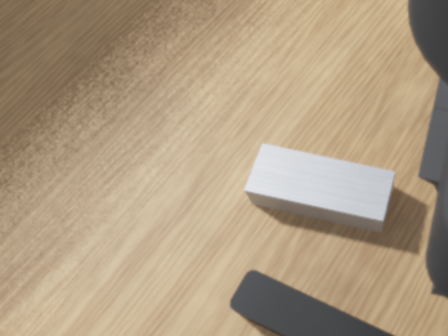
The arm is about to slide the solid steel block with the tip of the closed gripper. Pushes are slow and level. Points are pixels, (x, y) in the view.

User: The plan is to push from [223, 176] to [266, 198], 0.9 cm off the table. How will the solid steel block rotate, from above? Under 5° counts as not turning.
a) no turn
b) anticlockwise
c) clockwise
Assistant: b
